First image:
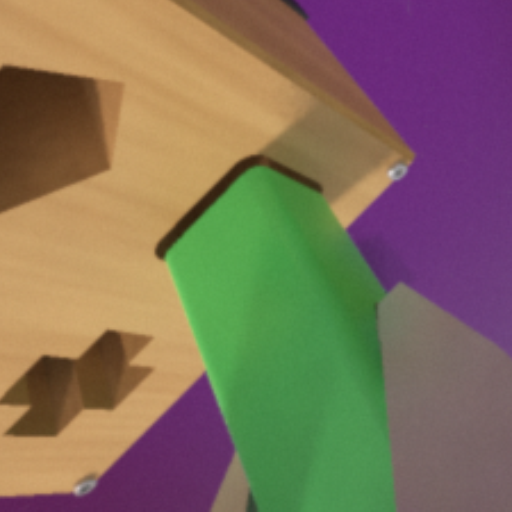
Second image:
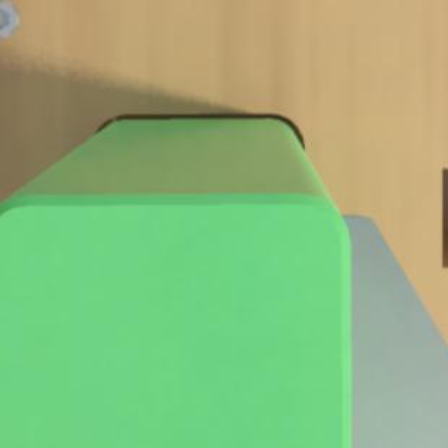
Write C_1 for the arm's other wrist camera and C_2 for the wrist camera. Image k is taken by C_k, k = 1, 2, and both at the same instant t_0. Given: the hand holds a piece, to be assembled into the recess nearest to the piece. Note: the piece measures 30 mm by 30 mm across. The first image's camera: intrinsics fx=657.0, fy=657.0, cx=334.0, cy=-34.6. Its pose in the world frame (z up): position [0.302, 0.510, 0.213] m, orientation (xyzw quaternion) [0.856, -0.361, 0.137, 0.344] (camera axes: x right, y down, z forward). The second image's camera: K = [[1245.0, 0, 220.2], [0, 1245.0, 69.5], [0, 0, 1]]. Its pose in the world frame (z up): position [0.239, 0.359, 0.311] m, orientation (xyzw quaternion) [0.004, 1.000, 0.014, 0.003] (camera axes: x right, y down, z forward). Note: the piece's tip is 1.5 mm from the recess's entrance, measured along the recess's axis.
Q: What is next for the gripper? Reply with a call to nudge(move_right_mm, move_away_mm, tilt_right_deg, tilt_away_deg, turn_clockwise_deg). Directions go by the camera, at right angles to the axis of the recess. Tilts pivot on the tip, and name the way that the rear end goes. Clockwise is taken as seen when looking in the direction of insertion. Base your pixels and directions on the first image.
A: nudge(-0.3, -0.5, 0, 0, 0)
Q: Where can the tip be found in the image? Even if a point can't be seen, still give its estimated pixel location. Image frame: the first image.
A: (248, 225)
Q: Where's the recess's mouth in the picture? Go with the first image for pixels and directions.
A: (244, 219)
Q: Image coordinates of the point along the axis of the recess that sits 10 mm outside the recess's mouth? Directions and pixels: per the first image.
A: (261, 254)
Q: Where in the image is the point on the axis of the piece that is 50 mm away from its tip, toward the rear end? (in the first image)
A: (360, 446)
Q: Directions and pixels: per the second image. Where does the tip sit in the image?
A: (198, 218)
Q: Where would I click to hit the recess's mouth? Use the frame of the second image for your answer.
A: (198, 220)
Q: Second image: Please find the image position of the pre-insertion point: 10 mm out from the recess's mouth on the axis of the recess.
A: (197, 230)
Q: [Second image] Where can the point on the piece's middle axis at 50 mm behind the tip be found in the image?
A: (184, 285)
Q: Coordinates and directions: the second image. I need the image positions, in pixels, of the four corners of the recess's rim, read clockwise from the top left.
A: (90, 114), (304, 112), (306, 325), (93, 327)
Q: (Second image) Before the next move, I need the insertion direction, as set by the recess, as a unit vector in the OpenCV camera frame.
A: [0.01, -0.03, 1.00]
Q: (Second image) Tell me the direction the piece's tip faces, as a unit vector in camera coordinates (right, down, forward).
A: [0.01, -0.03, 1.00]
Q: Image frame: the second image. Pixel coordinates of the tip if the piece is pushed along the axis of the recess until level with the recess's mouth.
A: (198, 216)
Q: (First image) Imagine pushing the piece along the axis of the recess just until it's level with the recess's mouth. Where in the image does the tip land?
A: (245, 220)
